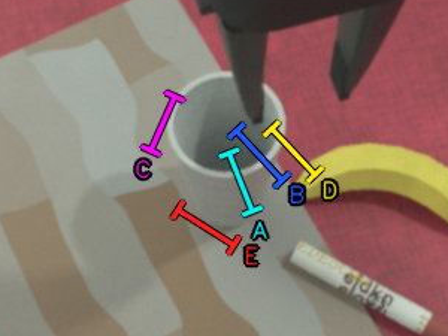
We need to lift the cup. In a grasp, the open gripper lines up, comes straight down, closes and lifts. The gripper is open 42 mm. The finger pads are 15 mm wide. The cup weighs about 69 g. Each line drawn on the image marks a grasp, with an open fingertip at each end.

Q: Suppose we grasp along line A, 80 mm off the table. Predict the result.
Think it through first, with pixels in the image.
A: Open fingertips: (229, 153) and (252, 211)
Way in: clear.
The fingers overlap it by 28 mm from their tips.
Width at the pads: 6 mm
Once gripped, the pads press on it about 10° from head-on.
Weight: about 69 g
Center of mass: (227, 162), 32 mm horizontally from the middle of where it's gripped
The pads can hold that.
Answer: It's held firmly, and lifts cleanly.
